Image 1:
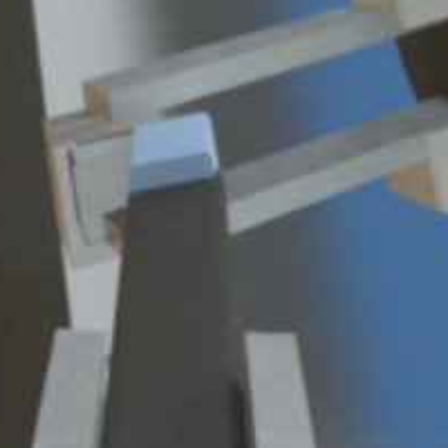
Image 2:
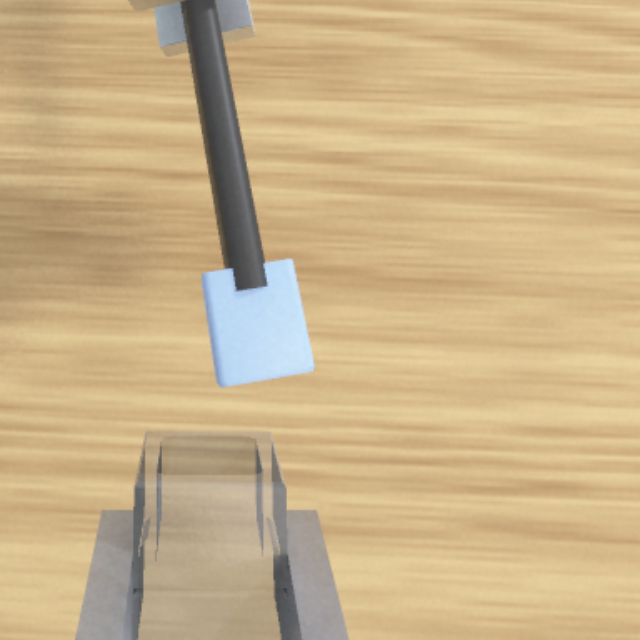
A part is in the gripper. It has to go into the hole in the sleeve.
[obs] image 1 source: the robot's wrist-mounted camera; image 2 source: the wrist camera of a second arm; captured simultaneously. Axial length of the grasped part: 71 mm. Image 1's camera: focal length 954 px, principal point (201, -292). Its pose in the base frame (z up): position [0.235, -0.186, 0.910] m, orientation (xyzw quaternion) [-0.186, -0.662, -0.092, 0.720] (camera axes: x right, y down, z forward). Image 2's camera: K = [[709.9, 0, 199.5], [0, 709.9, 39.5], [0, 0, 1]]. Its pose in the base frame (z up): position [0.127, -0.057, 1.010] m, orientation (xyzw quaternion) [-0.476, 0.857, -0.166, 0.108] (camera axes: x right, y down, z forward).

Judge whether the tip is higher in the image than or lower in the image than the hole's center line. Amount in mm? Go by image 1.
Higher, 8.8 mm
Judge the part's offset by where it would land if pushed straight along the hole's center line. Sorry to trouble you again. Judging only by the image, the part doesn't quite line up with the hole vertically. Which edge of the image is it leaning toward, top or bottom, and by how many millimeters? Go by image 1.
Top, 8.8 mm
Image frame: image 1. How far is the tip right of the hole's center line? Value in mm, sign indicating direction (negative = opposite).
+7.2
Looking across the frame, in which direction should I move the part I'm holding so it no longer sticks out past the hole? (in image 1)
To the left.
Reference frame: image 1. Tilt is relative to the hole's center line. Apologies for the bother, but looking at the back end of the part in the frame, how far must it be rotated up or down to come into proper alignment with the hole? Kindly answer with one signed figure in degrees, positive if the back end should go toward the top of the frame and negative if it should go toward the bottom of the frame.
+11.5°
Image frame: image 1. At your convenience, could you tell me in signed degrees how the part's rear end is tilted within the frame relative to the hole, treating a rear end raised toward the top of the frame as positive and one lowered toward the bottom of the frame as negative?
-11.5°
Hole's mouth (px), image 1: (120, 194)
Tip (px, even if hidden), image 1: (176, 155)
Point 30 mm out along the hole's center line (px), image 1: (153, 257)
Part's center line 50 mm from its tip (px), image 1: (173, 370)
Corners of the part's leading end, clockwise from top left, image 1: (133, 126), (206, 112), (219, 184), (147, 198)
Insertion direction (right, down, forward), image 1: [-0.24, 0.19, 0.95]
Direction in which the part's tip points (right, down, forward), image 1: [-0.02, -0.01, 1.00]
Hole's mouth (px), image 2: (209, 454)
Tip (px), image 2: (264, 379)
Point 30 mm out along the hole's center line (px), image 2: (208, 238)
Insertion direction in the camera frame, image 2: [0.00, 0.98, -0.18]
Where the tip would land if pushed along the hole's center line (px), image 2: (265, 480)
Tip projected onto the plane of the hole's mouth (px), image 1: (161, 137)
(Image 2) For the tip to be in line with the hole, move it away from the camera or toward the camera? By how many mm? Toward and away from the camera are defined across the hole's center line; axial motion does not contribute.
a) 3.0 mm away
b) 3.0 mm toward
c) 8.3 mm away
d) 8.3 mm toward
c
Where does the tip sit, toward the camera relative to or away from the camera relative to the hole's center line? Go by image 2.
Toward
